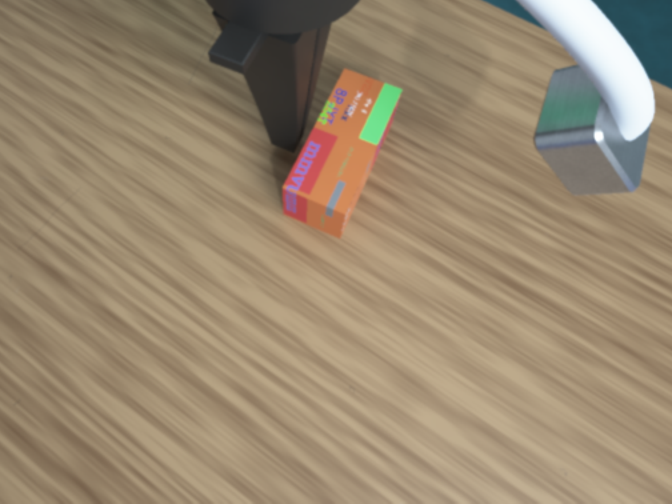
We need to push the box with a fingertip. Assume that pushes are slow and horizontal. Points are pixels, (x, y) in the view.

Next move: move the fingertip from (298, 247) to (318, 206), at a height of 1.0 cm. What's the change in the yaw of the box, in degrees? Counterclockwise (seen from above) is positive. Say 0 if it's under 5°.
0
